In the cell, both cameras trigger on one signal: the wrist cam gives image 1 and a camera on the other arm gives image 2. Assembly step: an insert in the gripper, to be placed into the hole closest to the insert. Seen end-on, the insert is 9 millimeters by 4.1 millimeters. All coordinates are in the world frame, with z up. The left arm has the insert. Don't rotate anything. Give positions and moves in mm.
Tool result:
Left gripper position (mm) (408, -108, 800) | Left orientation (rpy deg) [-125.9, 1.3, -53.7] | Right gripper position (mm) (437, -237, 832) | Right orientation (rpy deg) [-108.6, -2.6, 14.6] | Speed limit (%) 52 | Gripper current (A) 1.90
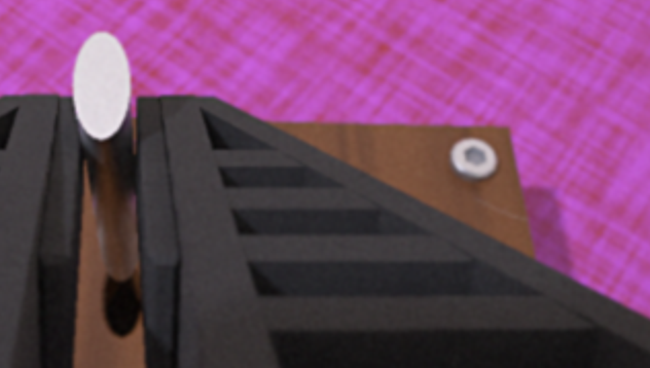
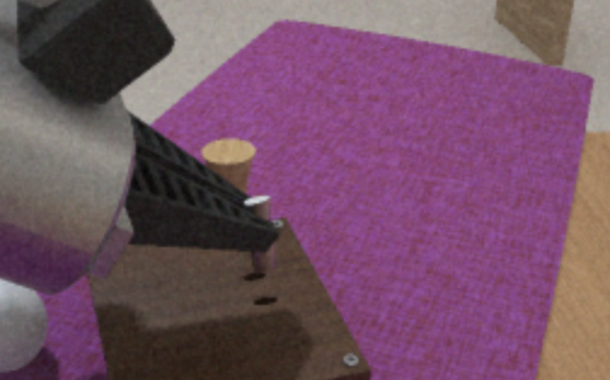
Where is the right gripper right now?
(437, -237, 832)
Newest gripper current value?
1.90 A
